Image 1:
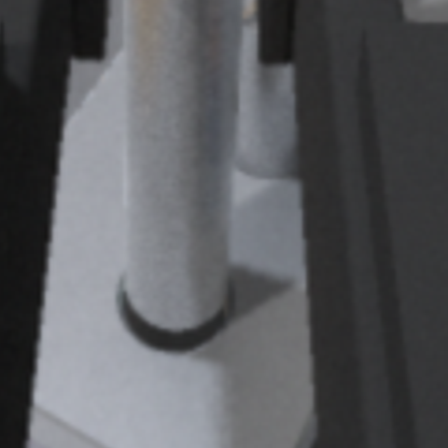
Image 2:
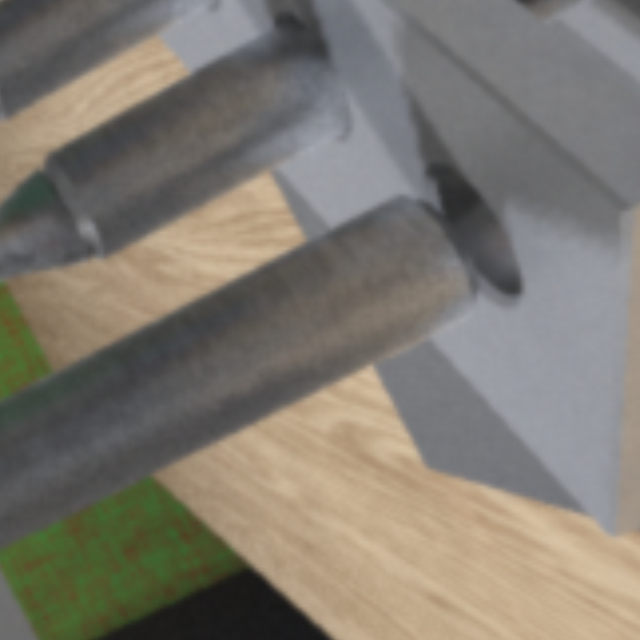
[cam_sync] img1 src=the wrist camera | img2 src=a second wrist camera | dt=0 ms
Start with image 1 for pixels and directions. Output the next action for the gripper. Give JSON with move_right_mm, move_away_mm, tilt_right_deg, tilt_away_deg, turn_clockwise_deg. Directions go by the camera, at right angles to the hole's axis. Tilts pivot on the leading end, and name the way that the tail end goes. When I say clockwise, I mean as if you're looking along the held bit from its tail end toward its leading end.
{"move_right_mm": -0.1, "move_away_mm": 0.1, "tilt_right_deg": 0, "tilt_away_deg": 0, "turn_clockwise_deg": 0}
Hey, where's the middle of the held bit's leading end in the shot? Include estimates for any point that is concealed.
x=176, y=284
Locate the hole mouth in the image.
x=175, y=296
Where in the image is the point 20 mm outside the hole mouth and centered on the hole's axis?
x=178, y=155
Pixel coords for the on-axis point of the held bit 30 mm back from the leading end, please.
x=182, y=63
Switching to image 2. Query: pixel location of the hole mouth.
x=471, y=236
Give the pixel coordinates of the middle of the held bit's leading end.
x=444, y=250
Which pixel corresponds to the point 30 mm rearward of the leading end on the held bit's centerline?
x=39, y=455
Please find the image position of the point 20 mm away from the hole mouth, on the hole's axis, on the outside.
x=193, y=377
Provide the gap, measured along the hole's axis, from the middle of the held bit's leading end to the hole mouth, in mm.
1.9 mm
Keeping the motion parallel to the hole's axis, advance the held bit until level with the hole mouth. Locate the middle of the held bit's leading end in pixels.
x=471, y=235
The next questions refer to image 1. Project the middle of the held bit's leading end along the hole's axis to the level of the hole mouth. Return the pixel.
x=176, y=297
